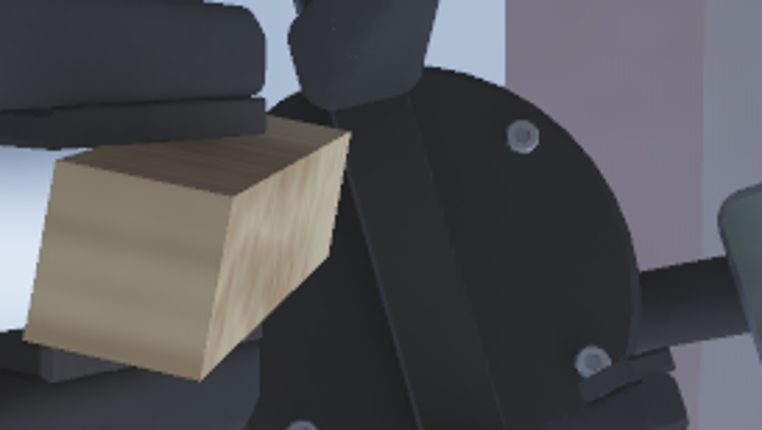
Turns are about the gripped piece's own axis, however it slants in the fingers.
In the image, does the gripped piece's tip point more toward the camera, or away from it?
away
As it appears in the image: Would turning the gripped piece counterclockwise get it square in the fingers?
yes
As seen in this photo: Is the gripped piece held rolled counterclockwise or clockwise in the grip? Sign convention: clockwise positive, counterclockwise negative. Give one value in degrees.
9
